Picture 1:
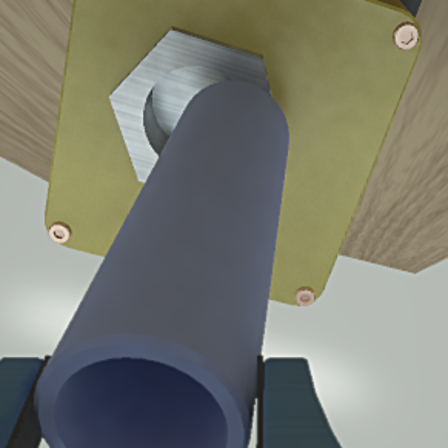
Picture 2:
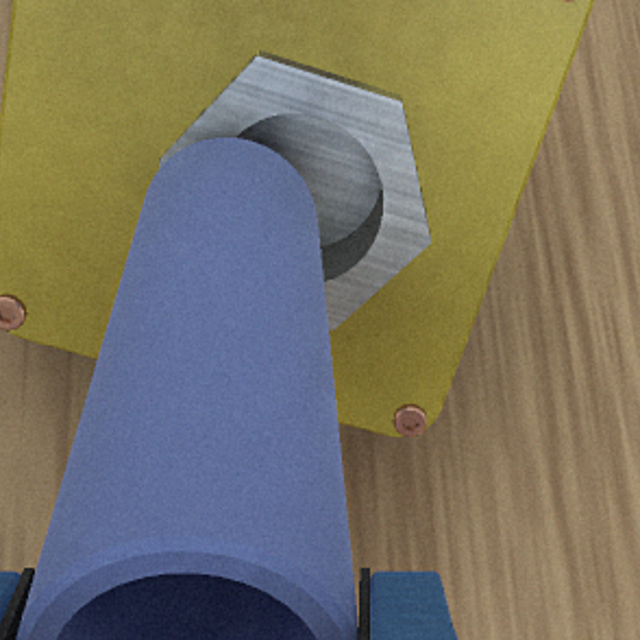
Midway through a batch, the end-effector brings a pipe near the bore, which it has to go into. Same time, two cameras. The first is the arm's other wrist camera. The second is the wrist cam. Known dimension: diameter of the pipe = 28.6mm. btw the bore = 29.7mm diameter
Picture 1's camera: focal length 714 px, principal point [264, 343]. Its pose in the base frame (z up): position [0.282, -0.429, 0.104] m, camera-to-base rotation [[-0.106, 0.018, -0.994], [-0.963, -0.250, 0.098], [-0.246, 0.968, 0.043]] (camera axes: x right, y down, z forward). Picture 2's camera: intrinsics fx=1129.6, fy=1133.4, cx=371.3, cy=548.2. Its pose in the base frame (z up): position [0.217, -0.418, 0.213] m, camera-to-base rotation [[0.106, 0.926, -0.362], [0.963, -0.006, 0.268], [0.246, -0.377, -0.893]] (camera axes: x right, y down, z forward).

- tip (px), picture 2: [230, 227]
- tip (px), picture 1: [234, 137]
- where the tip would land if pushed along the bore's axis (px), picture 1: [235, 122]
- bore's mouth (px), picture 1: [197, 122]
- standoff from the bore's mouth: 12 mm
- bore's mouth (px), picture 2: [297, 203]
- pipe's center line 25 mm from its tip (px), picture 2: [225, 285]
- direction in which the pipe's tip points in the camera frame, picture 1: [0.07, -0.57, 0.82]
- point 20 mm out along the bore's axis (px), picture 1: [191, 148]
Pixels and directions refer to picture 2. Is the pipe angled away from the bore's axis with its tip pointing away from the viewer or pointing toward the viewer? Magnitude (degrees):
1.3° away
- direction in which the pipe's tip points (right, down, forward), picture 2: [-0.07, -0.57, 0.82]
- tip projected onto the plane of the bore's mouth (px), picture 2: [237, 203]
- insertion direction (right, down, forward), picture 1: [0.00, -0.57, 0.82]
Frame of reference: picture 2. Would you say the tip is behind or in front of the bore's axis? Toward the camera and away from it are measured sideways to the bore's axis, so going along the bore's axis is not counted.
behind
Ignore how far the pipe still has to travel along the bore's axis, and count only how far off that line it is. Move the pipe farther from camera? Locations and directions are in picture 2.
No
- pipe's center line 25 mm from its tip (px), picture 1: [222, 174]
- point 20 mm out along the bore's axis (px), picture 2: [290, 244]
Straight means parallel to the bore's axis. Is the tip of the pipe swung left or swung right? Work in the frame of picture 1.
It's swung right.
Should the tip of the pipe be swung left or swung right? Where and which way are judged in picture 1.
It should be swung left.
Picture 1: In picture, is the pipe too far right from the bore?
Yes
